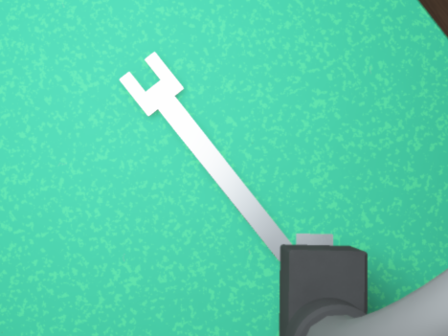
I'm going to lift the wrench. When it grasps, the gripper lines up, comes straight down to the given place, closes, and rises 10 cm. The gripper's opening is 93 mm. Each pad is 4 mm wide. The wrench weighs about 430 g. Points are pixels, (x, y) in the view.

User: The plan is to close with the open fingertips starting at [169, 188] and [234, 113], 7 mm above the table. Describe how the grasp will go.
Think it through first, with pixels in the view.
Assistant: Way in: clear.
The fingers overlap it by 5 mm from their tips.
Width at the pads: 19 mm
Once gripped, the pads press on it about 10° from head-on.
Weight: about 430 g
Center of mass: [205, 152], 3 mm horizontally from the middle of where it's gripped
The pads can hold that.
Answer: It's held firmly, and lifts cleanly.
